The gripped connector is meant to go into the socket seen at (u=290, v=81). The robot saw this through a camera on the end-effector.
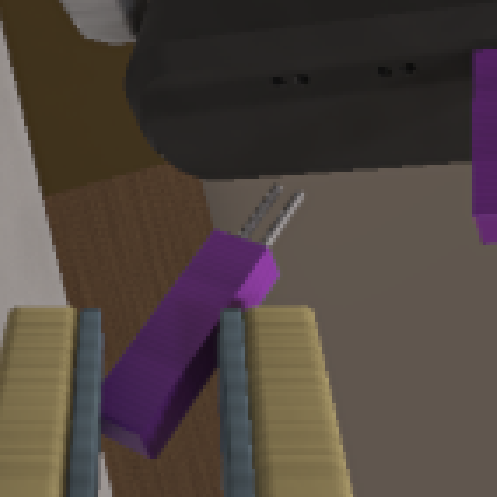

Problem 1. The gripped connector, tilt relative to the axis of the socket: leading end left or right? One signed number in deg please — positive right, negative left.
22
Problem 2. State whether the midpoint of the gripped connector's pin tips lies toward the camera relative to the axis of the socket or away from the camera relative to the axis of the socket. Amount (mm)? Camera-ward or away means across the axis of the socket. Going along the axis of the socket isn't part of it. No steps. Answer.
Away, 3.8 mm
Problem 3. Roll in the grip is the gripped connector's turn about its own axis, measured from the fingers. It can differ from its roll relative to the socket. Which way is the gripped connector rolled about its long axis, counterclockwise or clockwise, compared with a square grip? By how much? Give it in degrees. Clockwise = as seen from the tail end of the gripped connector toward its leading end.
Hard to tell from this view: probably between 7° counterclockwise and 39° counterclockwise. A closer look or another angle would help.
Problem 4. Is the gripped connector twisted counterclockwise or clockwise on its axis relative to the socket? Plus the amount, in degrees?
Hard to tell from this view: somewhere between 4° clockwise and 28° counterclockwise. A closer look or another angle would help.
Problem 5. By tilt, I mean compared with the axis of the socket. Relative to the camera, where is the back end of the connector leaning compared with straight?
Away from the camera
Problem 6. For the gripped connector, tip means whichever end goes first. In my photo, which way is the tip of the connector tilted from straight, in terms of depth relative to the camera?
Toward the camera
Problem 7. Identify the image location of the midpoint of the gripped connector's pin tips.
[289, 190]
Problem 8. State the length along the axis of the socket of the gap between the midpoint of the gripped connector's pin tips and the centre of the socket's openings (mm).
10.5 mm
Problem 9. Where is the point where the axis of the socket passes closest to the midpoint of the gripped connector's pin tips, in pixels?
[276, 160]
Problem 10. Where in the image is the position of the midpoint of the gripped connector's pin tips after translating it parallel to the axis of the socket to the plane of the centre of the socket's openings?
[302, 110]
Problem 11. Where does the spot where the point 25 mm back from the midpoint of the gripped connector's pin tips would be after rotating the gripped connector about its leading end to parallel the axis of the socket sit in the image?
[248, 439]
